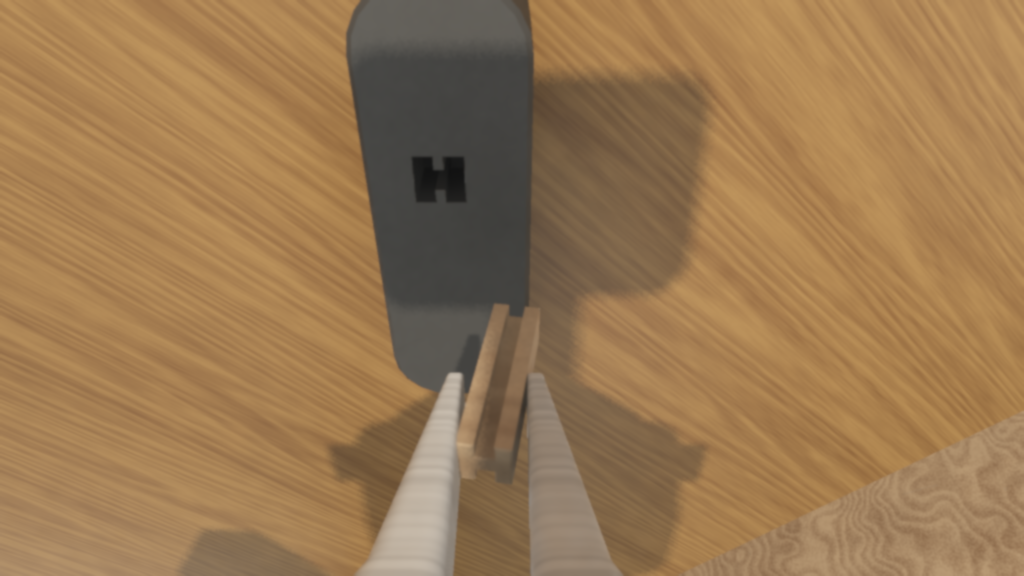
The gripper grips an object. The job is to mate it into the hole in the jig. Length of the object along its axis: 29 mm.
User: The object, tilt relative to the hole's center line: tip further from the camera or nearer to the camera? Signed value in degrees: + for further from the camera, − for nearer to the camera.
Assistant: -1.5
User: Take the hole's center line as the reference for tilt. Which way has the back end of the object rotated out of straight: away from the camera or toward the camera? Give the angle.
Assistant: Away from the camera, 1.5°
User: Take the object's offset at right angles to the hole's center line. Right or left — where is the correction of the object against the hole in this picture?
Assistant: Left
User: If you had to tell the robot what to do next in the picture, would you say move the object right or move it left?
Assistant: I'd say move it left.
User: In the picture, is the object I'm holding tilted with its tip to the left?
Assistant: No
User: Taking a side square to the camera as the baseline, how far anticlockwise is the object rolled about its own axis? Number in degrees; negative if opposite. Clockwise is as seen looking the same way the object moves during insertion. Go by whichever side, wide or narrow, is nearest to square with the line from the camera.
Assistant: +9.5
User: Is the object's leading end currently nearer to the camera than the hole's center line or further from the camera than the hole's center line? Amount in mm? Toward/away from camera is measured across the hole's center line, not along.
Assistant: 17.7 mm further
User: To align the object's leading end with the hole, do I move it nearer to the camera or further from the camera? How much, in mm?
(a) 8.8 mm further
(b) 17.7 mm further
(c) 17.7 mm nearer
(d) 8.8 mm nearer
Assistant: c
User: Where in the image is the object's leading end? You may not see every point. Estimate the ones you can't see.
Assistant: (517, 321)
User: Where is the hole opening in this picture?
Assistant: (439, 180)
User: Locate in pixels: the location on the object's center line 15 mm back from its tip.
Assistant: (501, 387)
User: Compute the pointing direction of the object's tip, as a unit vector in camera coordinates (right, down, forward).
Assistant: [0.16, -0.61, 0.77]
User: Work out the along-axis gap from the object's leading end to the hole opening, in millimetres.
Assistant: 14.3
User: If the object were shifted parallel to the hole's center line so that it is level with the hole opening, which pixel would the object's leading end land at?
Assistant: (516, 271)
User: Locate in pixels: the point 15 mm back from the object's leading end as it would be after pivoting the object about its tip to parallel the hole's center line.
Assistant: (517, 387)
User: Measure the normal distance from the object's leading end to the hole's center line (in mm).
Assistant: 23.1
